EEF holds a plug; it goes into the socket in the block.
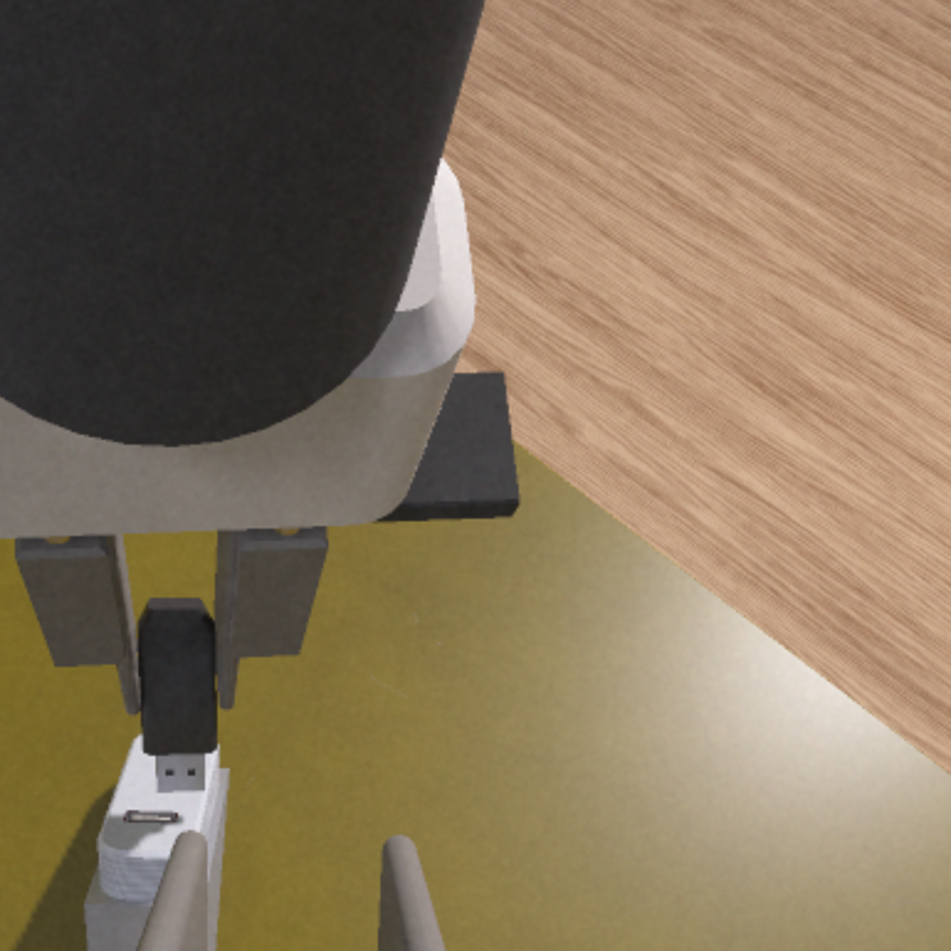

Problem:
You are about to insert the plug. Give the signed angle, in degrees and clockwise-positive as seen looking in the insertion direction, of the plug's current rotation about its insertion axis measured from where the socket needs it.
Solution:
-9.0°
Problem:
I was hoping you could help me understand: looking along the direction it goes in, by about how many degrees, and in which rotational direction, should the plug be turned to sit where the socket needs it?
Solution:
9.0° clockwise
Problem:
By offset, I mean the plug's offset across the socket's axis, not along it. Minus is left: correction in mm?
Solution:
-7.8 mm
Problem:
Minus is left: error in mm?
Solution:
7.8 mm
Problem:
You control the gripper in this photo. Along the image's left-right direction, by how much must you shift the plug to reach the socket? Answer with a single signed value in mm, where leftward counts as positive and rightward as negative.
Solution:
+7.8 mm
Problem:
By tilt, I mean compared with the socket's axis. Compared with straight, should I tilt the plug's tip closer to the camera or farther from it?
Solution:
Closer to the camera.
